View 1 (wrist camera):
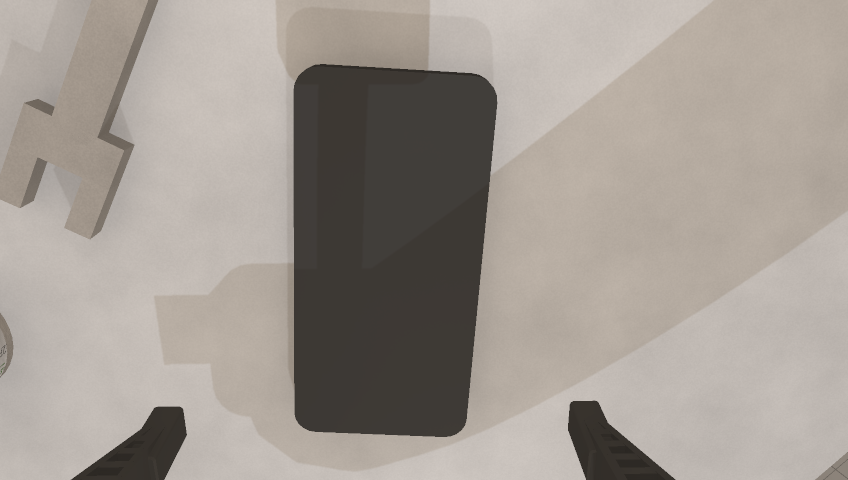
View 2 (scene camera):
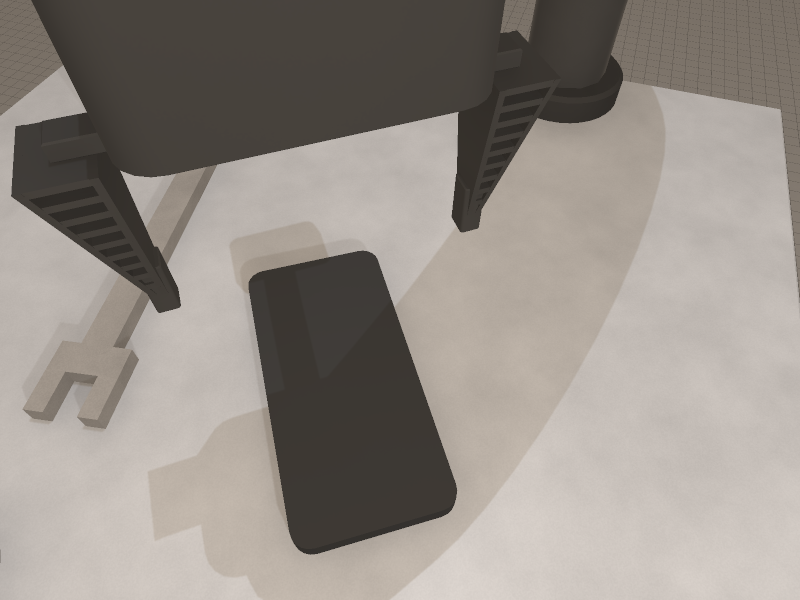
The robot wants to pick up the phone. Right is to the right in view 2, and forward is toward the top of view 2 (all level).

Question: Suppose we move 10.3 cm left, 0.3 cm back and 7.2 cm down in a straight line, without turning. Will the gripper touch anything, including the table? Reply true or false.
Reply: false
